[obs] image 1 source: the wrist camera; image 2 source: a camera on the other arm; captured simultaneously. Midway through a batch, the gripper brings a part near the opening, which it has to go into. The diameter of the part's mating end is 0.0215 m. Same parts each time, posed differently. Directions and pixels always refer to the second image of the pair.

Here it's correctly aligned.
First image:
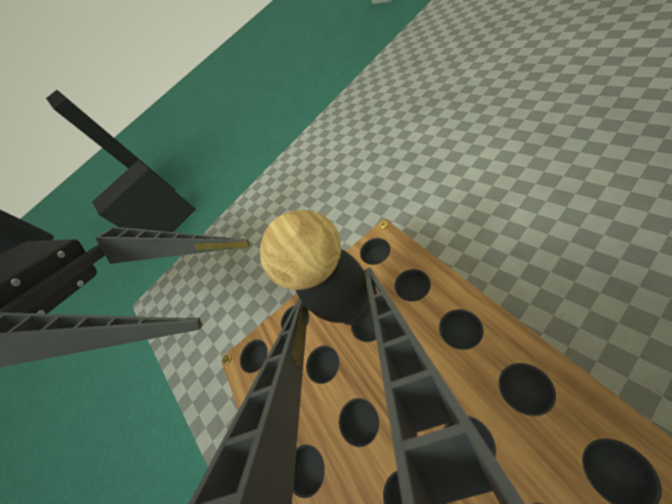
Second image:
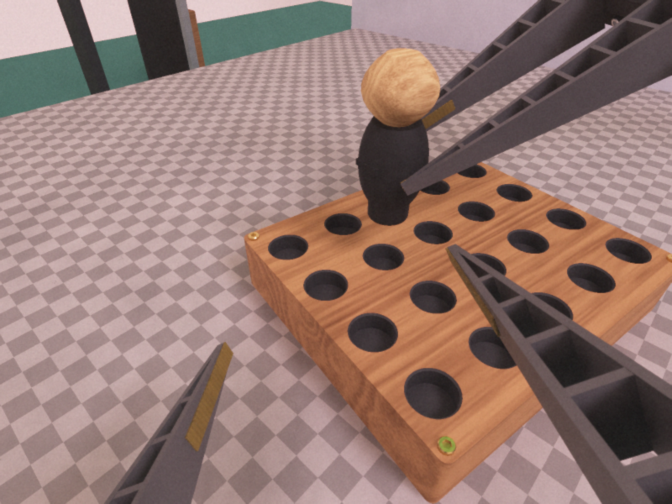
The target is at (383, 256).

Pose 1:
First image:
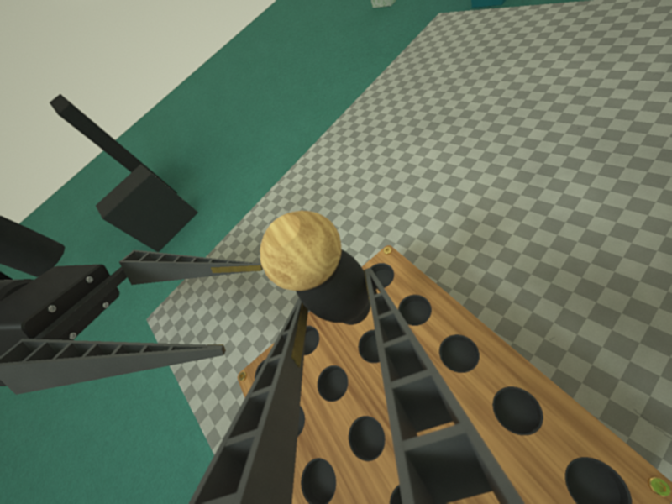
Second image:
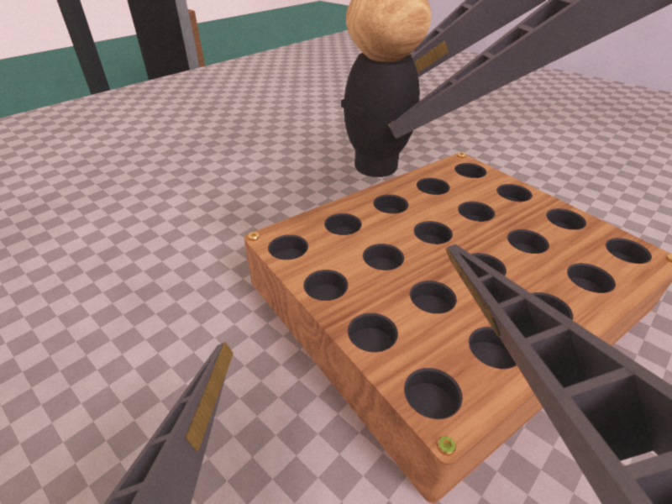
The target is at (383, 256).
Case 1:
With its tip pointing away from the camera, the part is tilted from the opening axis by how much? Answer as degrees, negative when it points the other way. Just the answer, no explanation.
0
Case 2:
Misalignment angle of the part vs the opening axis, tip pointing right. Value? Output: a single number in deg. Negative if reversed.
-1
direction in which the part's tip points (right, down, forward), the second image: [-0.01, 0.77, 0.64]
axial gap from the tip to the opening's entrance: 55.1 mm

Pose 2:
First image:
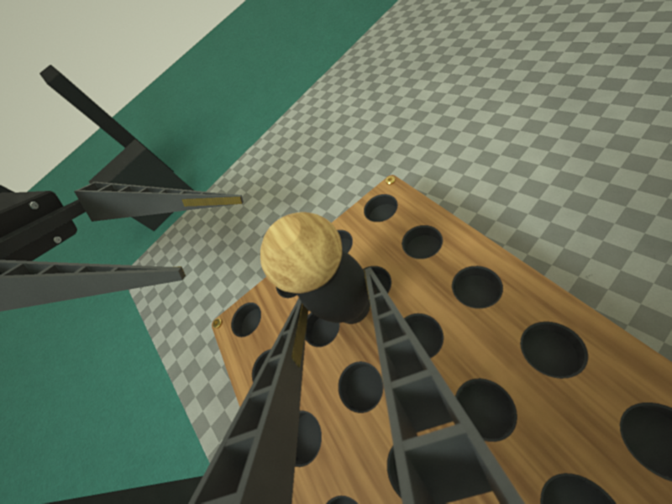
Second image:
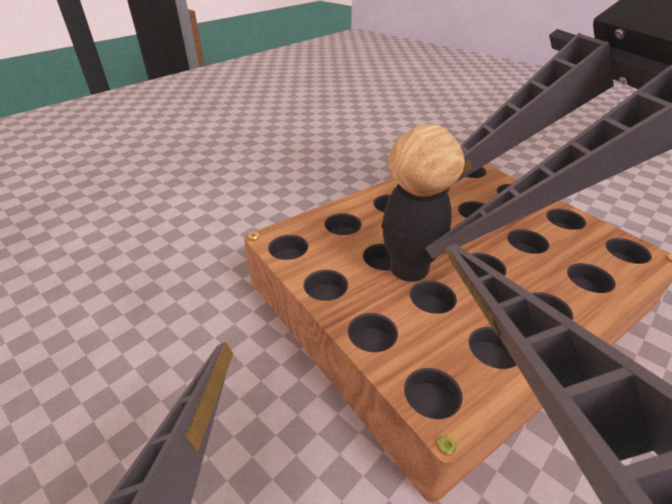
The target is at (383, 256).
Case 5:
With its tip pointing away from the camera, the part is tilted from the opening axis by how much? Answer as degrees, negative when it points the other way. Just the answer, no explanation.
0
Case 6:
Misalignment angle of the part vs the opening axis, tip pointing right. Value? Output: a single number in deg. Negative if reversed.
0
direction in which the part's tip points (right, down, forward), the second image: [0.00, 0.77, 0.64]
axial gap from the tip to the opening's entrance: 0.7 mm

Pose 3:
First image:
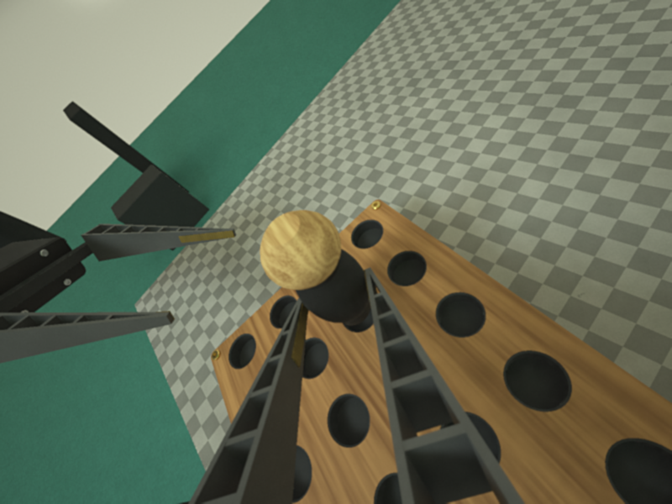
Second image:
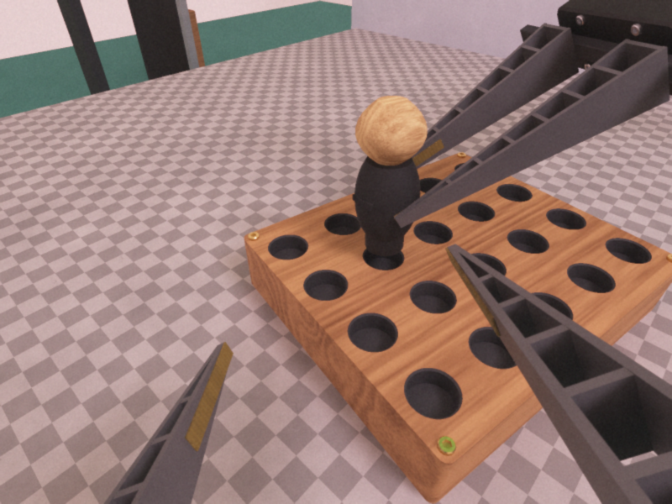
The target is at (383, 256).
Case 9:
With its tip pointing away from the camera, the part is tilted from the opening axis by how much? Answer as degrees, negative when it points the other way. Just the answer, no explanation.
-4
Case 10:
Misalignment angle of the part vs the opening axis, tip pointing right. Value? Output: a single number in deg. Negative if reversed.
2
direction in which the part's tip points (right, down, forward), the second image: [0.02, 0.81, 0.58]
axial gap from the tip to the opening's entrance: 8.1 mm

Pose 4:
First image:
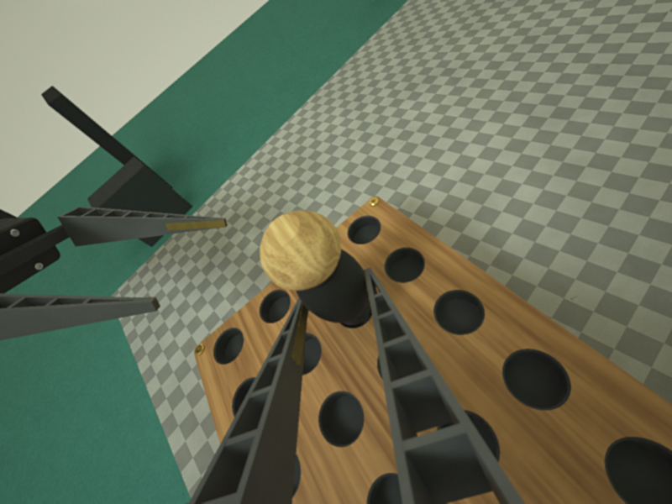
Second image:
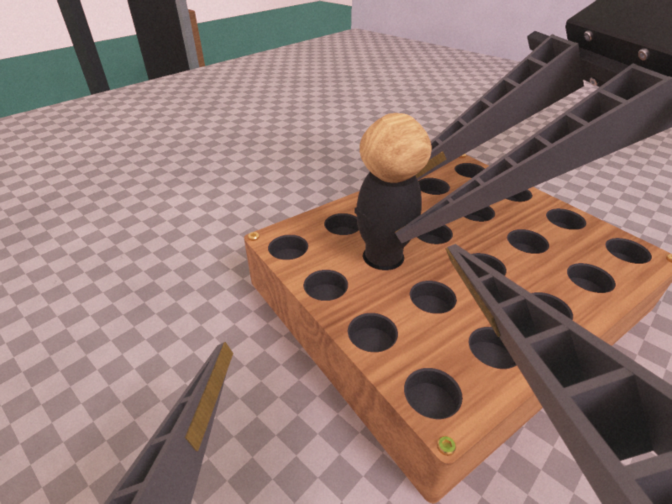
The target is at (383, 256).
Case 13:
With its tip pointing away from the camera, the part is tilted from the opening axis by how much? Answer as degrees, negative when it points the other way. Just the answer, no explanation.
0
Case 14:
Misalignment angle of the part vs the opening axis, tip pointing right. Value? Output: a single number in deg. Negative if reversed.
0
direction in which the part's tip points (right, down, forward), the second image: [-0.01, 0.77, 0.64]
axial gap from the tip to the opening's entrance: 1.3 mm

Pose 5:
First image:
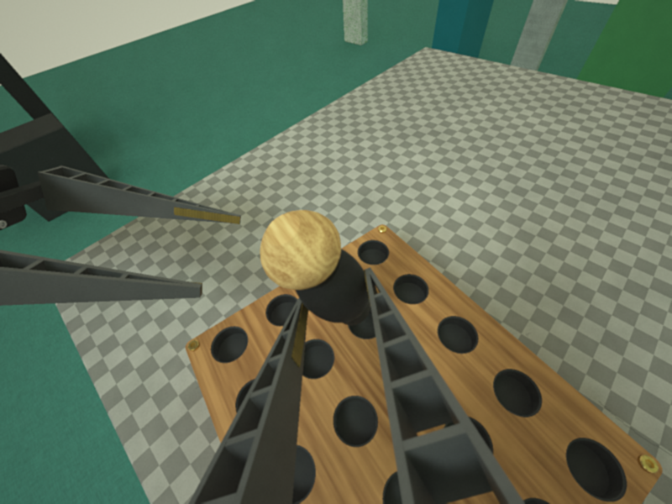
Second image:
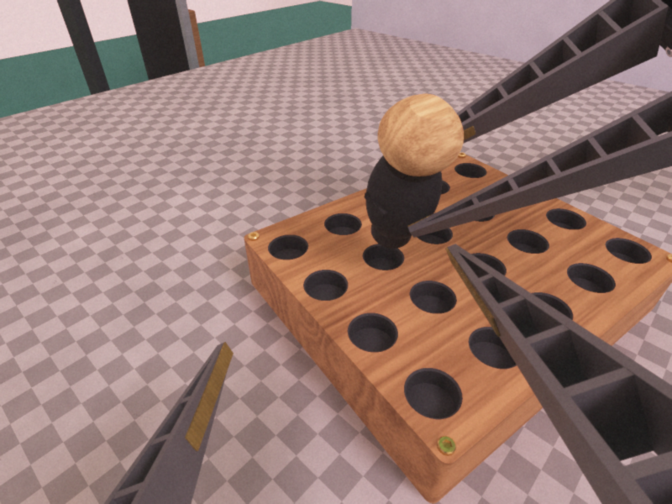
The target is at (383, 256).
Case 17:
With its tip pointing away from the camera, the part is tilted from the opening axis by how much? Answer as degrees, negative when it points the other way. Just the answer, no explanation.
17
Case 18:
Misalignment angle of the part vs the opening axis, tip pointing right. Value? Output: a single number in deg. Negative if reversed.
-6
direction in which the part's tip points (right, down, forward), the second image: [-0.06, 0.54, 0.84]
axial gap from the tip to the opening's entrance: 22.7 mm
